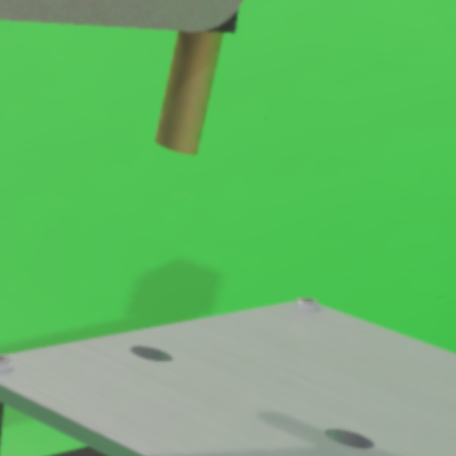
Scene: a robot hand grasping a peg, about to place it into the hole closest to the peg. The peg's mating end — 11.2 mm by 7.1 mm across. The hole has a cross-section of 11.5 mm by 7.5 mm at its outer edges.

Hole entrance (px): x=151, y=353
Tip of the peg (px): x=176, y=147
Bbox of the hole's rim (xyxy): [130, 346, 172, 361]
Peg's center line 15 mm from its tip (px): x=190, y=80
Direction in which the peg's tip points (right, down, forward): [-0.22, 0.95, 0.21]
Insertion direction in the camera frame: [-0.13, 0.98, 0.17]
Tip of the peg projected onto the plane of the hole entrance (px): x=151, y=360
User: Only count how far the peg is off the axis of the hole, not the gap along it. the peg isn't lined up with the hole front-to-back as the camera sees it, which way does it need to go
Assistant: back, away from the camera
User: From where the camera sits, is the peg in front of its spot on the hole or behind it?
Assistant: in front
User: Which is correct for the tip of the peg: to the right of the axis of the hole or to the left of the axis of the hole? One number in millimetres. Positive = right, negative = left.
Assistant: 0
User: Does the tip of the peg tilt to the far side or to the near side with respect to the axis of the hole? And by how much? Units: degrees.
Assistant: 3° to the far side
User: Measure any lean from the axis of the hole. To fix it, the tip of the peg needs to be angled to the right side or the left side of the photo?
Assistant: It needs to be angled to the right side.
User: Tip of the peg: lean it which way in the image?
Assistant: Right
